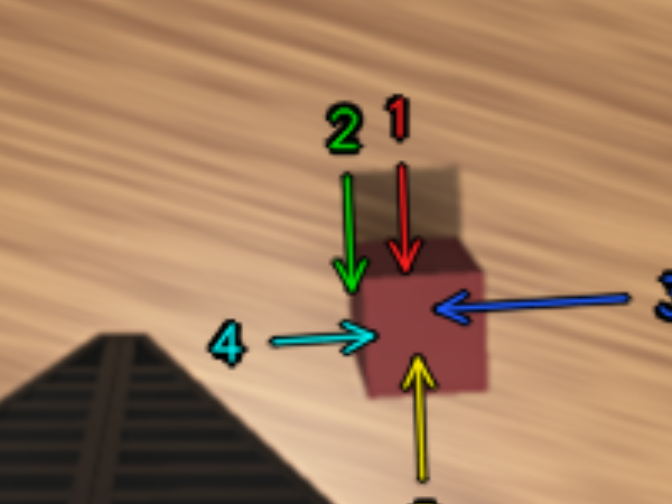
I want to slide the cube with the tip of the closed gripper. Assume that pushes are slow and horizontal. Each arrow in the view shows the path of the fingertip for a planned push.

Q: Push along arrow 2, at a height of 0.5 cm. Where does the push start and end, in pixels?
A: From (347, 177) to (351, 288)

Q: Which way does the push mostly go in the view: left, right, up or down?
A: down

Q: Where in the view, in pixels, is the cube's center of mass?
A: (414, 313)

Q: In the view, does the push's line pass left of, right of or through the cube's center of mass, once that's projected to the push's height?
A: Left of it

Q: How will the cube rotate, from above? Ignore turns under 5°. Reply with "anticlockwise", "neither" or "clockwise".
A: anticlockwise
